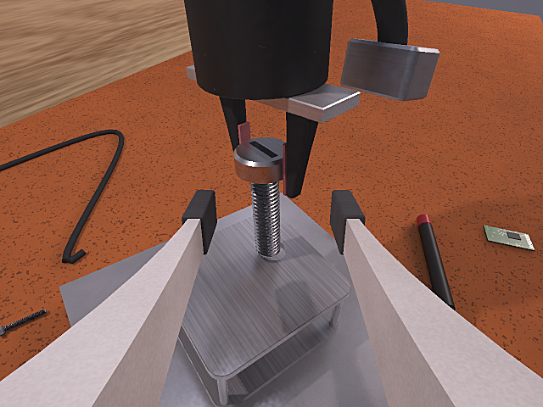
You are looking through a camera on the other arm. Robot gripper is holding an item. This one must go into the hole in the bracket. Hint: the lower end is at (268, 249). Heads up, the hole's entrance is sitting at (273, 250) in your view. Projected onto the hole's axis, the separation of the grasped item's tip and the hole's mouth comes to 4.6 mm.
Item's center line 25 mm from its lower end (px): (266, 218)
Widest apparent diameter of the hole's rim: 26 px
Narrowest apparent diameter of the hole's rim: 20 px
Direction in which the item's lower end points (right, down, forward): [0.03, 0.80, 0.59]
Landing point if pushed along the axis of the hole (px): (267, 254)
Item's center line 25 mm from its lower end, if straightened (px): (269, 220)

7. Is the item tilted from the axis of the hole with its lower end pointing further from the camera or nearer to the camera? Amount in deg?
4° nearer

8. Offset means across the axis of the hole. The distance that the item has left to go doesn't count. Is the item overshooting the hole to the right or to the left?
left

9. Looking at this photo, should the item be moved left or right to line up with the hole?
It should be moved right.

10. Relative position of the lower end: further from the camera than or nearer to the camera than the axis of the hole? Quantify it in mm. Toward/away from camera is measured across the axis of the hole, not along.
3.7 mm nearer

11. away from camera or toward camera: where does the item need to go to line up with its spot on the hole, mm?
away from camera, 3.7 mm

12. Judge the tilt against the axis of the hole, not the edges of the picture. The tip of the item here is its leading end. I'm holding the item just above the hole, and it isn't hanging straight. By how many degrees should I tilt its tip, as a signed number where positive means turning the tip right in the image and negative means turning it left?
-5°

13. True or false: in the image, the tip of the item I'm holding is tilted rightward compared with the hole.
True
